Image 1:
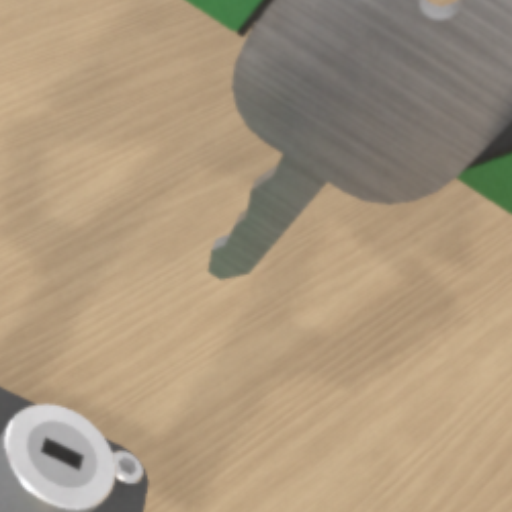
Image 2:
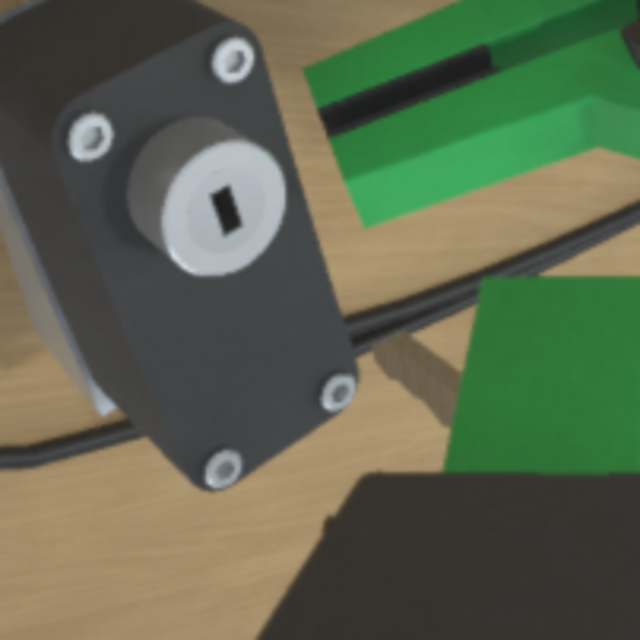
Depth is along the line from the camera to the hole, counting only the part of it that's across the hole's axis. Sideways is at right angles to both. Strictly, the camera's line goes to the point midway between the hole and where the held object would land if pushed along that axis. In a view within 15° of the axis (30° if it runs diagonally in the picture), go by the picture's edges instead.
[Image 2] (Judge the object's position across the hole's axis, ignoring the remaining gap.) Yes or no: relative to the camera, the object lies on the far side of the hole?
No
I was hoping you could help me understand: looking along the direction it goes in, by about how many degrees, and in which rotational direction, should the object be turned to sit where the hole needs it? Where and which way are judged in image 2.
8° counterclockwise
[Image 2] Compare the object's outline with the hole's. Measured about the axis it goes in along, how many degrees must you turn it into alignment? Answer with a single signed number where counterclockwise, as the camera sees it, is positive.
+8 degrees
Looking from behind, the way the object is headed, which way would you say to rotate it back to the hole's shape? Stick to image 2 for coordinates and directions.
Counterclockwise.
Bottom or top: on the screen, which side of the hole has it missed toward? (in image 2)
bottom
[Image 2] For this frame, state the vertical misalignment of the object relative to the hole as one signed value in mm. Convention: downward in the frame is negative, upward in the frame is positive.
-3 mm
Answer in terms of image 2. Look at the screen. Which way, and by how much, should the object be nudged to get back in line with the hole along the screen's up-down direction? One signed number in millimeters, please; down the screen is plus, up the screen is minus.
-3 mm
